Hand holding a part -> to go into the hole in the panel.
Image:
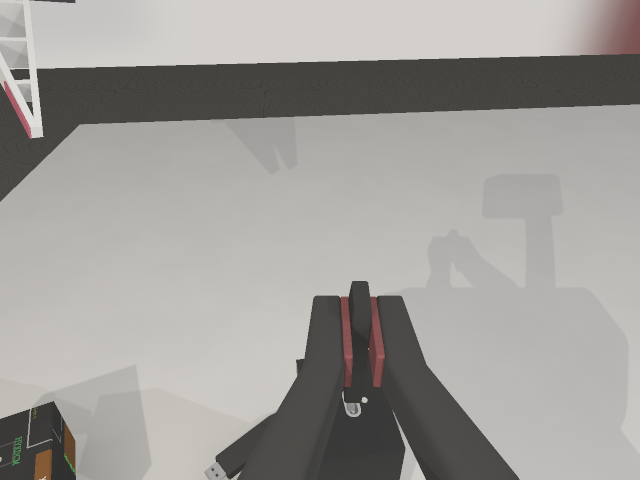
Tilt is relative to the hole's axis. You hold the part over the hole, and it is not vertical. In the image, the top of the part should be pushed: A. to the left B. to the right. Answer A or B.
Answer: A
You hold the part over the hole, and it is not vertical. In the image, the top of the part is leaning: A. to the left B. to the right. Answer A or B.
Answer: B
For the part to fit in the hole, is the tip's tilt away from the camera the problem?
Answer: Yes
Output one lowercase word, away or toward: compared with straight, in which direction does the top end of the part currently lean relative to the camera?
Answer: toward
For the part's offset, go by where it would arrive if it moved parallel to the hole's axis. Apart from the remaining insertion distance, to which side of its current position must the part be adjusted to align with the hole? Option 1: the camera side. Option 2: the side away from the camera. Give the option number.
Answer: 2
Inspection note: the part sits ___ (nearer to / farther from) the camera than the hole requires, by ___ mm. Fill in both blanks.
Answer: Nearer to, 4.4 mm
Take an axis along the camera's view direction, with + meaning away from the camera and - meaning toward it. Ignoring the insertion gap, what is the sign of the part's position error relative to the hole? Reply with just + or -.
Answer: -
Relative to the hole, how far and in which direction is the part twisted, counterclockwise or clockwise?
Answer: It's twisted 10° clockwise.
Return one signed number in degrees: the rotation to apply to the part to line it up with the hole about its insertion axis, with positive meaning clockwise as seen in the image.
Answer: -10
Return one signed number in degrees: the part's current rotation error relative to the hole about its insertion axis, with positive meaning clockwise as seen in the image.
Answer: 10
